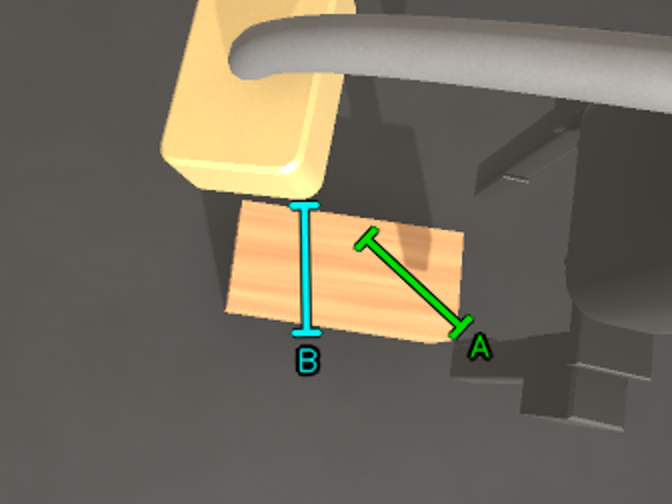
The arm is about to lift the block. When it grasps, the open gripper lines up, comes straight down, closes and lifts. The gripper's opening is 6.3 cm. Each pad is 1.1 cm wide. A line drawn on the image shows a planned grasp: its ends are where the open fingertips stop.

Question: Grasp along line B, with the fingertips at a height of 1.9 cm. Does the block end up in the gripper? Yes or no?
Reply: Yes
